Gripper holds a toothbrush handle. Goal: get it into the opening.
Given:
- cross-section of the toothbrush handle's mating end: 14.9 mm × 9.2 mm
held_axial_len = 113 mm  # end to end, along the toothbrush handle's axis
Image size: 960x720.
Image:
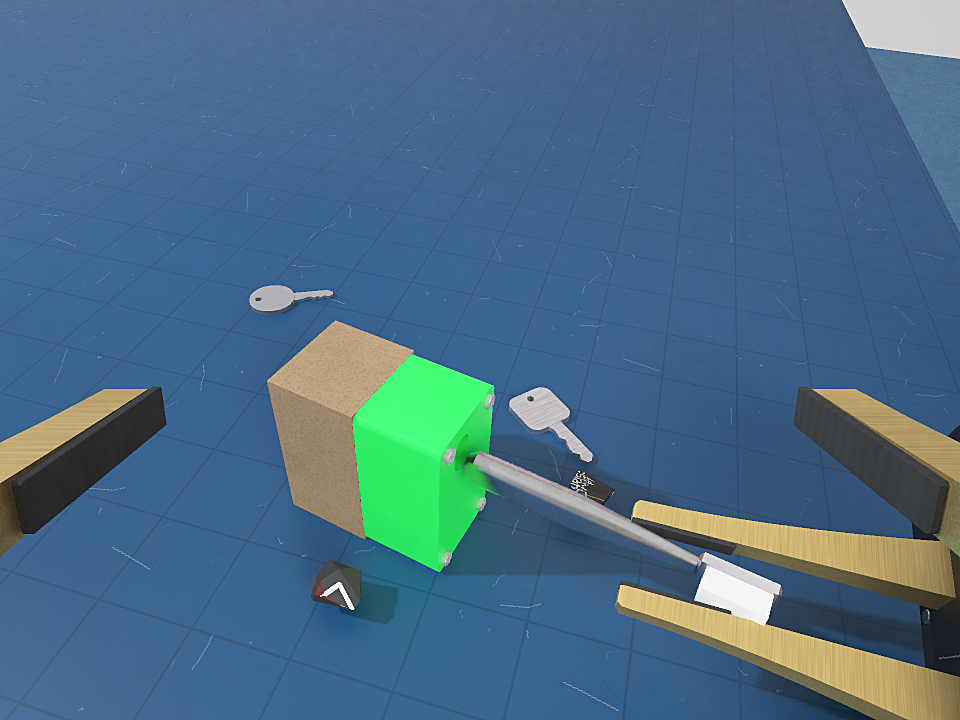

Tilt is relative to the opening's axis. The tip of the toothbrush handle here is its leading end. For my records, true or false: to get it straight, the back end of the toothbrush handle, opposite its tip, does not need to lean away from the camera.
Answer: False

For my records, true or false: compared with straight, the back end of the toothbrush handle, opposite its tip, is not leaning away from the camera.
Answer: True

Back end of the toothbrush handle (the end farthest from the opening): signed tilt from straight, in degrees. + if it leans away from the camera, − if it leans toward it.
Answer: -3°

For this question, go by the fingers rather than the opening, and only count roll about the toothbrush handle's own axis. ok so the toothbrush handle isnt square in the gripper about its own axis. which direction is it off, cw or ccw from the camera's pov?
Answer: cw

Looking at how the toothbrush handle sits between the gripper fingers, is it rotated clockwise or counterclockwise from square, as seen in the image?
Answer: Clockwise

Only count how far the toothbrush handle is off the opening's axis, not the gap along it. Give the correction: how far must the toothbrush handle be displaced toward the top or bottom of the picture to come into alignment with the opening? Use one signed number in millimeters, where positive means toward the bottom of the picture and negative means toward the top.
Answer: -3 mm

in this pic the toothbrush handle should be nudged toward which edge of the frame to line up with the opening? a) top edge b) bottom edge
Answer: a

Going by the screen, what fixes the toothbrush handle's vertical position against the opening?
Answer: Bring it higher

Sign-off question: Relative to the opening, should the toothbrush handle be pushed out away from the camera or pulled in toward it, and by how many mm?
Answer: In toward the camera, 4 mm

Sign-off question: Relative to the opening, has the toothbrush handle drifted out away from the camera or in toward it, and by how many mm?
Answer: Out away from the camera, 4 mm
